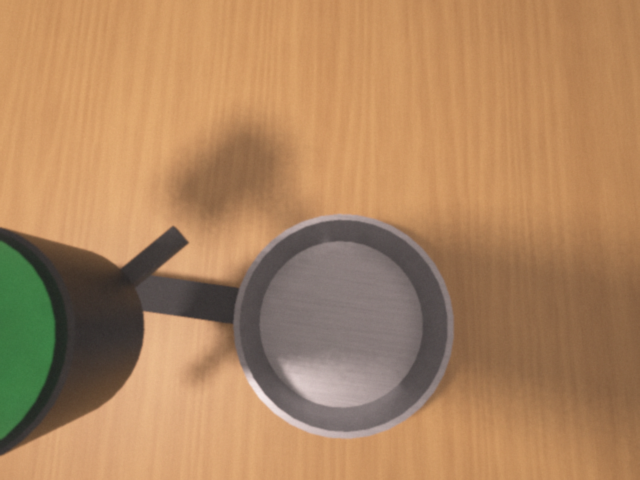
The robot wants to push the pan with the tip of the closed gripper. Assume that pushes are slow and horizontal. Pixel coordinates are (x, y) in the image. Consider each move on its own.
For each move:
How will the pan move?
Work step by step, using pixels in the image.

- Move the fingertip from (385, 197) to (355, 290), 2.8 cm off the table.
Center of mass: (319, 318)
Looking along the push, its line passes 1.6 cm left of the center of mass.
Pushing on the left turns it clockwise.
Answer: It slides, and turns clockwise by about 15° (seen from above).

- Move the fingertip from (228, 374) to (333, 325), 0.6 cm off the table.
Center of mass: (319, 318)
Looking along the push, its line passes 0.8 cm right of the center of mass.
Pushing on the right turns it counterclockwise.
Answer: It slides, and turns counterclockwise by about 20° (seen from above).
